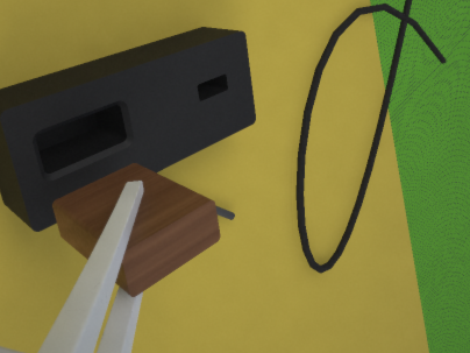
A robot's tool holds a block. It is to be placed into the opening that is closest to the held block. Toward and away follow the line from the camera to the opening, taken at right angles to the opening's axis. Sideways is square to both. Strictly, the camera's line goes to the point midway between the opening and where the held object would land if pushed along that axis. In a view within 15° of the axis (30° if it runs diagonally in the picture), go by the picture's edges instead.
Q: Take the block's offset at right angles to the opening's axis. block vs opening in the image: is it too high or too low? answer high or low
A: low
